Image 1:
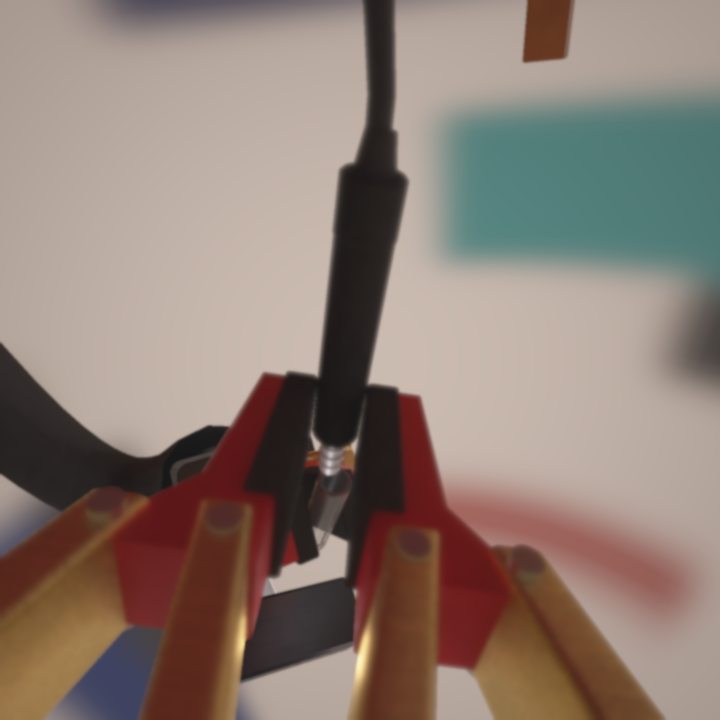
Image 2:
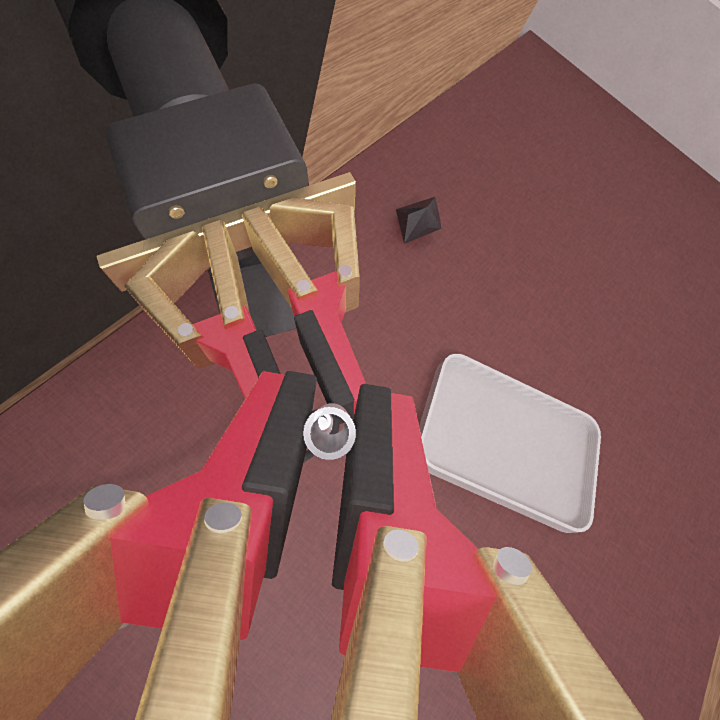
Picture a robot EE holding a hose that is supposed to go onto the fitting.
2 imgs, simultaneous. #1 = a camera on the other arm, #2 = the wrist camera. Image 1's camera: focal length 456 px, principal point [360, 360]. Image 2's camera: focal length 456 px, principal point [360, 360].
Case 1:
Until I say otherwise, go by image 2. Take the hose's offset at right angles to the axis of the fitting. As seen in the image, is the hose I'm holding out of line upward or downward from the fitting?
downward
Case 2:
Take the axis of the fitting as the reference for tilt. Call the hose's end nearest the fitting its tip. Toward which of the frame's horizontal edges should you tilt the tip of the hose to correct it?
Toward the bottom edge
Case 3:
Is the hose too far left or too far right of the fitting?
right
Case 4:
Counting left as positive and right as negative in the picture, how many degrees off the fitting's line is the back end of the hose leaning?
2°
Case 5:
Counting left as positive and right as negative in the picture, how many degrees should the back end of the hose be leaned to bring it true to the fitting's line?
-2°
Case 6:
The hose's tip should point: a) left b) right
a
